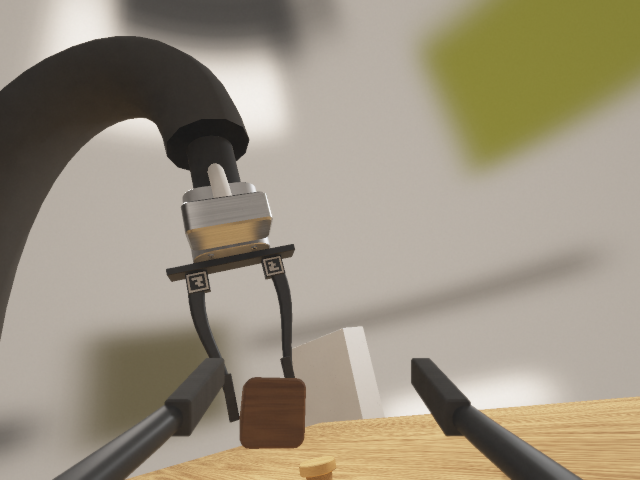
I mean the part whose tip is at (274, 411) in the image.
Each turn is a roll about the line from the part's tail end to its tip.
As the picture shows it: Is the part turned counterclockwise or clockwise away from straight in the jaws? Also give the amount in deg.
Clockwise, 18°

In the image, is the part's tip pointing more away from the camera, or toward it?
Toward

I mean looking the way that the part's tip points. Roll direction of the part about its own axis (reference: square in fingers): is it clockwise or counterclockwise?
Counterclockwise
